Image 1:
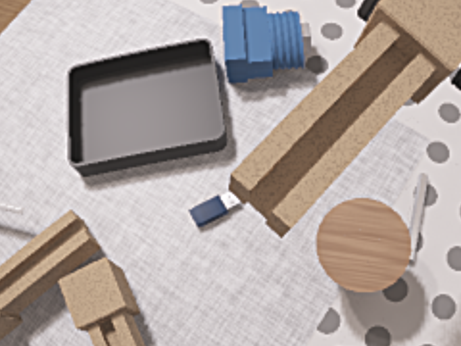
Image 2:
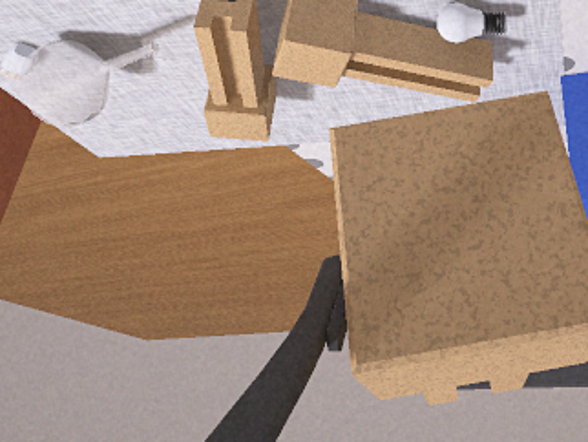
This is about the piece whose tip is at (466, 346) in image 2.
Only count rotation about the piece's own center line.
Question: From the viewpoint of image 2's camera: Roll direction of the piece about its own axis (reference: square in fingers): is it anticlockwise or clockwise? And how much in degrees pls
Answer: 11° anticlockwise

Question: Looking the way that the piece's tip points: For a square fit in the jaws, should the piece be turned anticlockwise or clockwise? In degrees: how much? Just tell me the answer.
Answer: 11° clockwise

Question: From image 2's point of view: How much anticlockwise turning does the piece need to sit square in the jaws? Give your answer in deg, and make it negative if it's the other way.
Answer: -11

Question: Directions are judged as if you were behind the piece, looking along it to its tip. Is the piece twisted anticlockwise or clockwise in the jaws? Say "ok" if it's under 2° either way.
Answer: anticlockwise

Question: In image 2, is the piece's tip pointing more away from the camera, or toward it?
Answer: away
